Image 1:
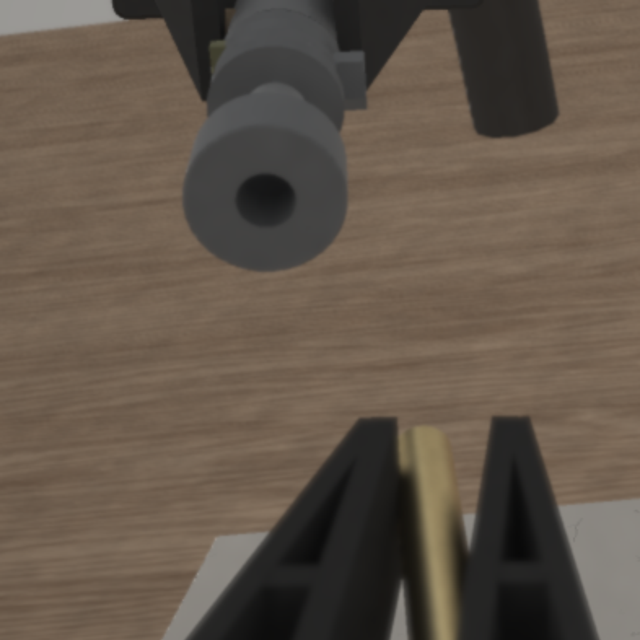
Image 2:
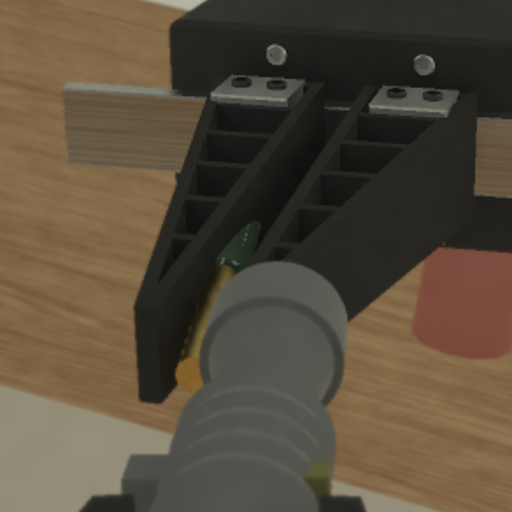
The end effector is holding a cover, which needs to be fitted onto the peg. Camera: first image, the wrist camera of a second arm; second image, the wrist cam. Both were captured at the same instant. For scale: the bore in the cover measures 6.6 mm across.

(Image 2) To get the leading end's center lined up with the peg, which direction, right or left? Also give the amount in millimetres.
left, 9.7 mm
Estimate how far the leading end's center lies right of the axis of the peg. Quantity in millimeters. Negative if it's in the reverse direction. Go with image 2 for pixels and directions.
9.7
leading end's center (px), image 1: (266, 200)
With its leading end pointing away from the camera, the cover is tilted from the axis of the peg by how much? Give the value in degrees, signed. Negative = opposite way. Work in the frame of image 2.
0.6
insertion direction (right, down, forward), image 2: [-0.06, -0.37, 0.93]
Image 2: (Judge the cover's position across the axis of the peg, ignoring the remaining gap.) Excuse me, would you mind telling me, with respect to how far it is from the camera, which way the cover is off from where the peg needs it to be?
Too near the camera
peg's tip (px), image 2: (196, 375)
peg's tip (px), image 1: (421, 452)
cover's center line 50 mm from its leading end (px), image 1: (280, 73)
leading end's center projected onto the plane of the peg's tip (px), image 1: (257, 291)
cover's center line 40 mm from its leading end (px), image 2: (249, 474)
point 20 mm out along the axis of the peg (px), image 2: (177, 439)
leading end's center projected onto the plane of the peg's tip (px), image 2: (291, 255)
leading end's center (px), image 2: (279, 323)
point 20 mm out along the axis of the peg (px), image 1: (410, 363)
